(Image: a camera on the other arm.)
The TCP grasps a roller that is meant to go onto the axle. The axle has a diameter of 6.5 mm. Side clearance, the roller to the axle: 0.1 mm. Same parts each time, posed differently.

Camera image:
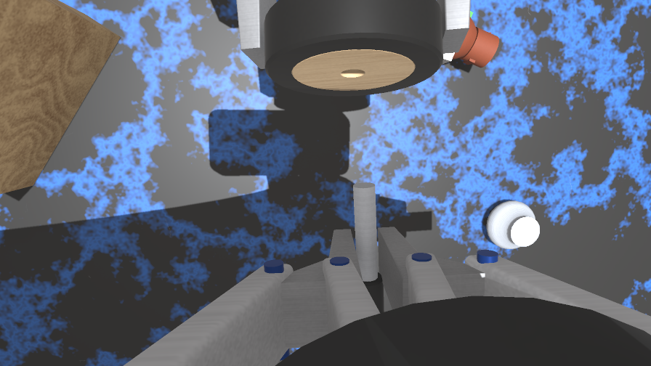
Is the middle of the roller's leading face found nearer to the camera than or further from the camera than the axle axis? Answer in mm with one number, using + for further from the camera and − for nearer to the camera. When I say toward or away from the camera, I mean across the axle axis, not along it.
-0.3

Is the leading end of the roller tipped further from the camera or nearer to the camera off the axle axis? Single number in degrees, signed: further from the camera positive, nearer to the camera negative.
-17

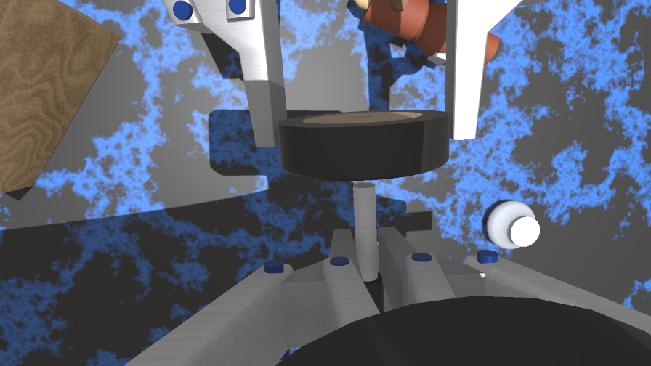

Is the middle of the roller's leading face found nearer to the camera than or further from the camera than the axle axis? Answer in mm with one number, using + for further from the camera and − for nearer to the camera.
0.0

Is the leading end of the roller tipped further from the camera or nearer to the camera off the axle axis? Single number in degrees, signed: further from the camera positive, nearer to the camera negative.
0

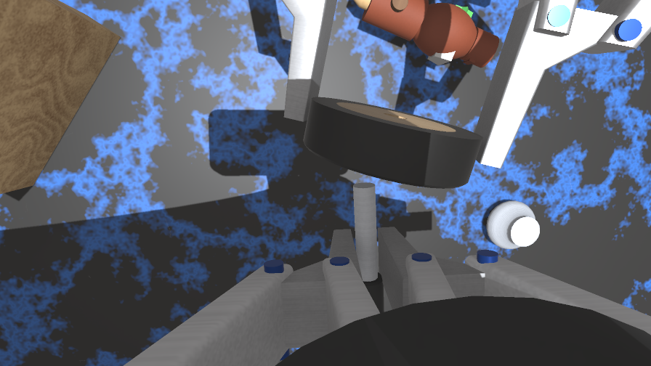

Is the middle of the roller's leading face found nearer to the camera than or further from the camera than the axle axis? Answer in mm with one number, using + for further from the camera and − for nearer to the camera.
-0.1

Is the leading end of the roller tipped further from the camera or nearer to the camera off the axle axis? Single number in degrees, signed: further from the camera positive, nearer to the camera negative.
1

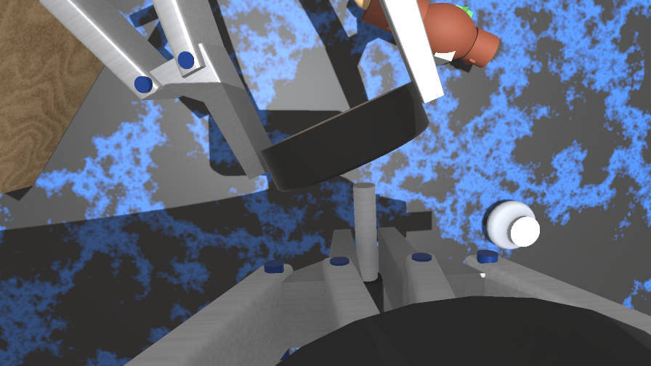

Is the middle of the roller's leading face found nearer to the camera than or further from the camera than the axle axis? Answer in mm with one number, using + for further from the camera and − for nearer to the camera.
1.5

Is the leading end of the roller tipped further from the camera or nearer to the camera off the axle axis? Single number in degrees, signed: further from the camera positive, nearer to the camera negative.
-3
